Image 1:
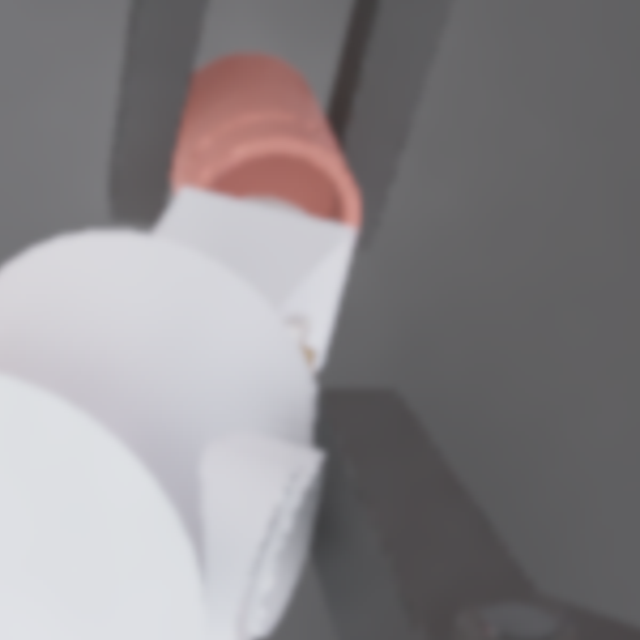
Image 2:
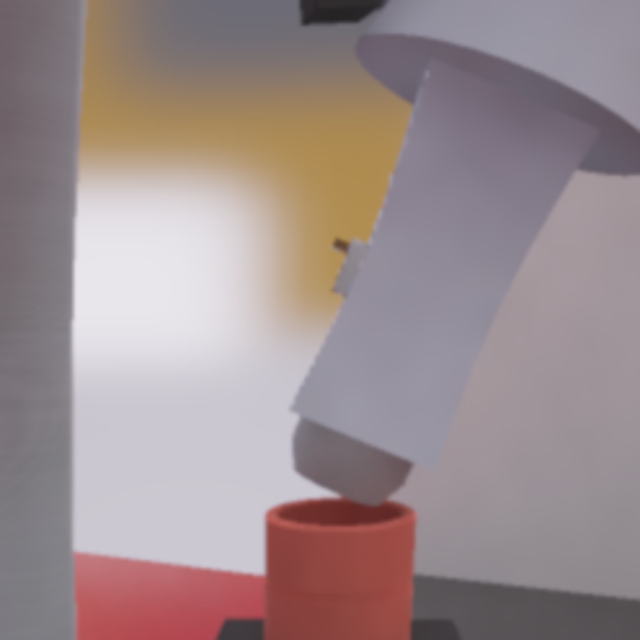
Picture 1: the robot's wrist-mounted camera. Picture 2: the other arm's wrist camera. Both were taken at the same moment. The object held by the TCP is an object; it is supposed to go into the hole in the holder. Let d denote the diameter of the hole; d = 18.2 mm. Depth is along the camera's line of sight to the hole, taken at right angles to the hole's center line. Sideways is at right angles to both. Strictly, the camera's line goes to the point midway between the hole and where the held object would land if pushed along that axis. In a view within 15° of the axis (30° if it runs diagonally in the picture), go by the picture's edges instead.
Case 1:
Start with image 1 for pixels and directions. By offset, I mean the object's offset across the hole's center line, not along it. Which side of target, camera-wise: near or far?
Far.
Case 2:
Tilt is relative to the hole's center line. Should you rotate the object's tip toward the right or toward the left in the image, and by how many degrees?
Toward the left, 21°
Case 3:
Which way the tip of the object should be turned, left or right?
It should be turned to the left.
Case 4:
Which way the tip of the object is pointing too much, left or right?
It points too much to the right.
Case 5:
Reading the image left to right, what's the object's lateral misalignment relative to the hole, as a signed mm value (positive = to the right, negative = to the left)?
-1.0 mm
